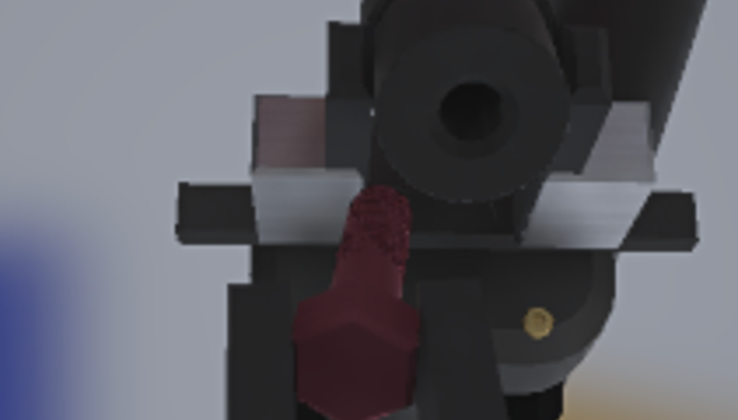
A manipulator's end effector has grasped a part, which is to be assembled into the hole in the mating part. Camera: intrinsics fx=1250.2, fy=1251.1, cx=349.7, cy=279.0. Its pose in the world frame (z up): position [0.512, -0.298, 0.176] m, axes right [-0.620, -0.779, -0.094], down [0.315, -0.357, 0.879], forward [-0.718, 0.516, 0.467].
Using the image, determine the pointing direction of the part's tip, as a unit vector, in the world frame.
[-0.84, 0.54, -0.05]
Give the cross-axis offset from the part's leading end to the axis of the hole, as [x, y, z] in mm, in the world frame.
[-6.4, -9.0, -9.0]
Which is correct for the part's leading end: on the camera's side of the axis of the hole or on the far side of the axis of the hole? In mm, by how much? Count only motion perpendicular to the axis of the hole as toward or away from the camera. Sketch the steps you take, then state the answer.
Tip at (380, 213), hole at (473, 117)
Gap along the axis ≈ 10.6 mm
Pushed straight in, it lands at (378, 173)
Its miss has a component of 43.8 px away from the camera
Scale that way ≈ 7.05 px/mm
Offset = 43.8 / 7.05 = 6.2 mm
So: 6.2 mm to the far side
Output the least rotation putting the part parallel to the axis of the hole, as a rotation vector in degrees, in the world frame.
[-1, -1, -6]
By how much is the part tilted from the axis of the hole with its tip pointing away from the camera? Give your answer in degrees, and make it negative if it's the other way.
3
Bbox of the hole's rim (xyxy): [440, 87, 505, 146]
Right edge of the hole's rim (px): (505, 113)
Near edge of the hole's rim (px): (470, 87)
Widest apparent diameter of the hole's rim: 66 px
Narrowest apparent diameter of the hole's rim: 59 px
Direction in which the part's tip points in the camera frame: [0.10, -0.50, 0.86]
